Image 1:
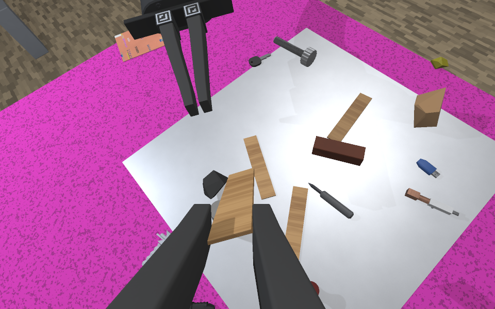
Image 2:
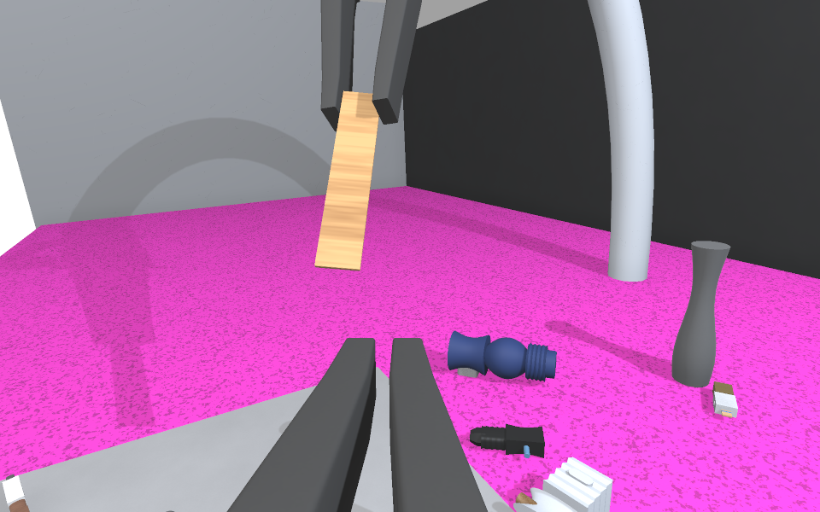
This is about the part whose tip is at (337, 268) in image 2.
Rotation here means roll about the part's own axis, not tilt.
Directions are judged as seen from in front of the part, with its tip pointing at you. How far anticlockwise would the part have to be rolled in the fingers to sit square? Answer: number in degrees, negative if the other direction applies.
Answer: 18

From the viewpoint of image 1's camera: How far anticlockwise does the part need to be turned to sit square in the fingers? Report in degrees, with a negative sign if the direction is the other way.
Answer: -18

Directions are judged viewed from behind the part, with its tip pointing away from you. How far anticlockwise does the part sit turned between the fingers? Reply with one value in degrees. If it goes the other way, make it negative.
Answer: 18

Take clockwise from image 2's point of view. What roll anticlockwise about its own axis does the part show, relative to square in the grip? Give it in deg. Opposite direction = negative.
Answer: -18
